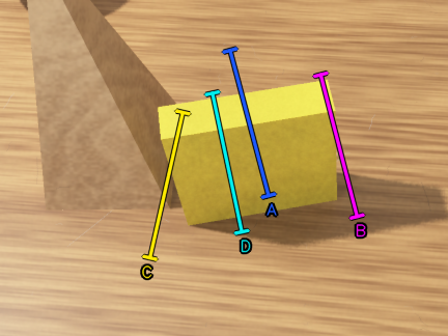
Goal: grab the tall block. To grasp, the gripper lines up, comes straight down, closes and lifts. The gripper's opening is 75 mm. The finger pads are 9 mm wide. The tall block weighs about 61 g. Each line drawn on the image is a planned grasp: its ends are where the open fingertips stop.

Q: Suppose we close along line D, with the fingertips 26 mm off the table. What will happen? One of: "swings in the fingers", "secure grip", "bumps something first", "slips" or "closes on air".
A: secure grip
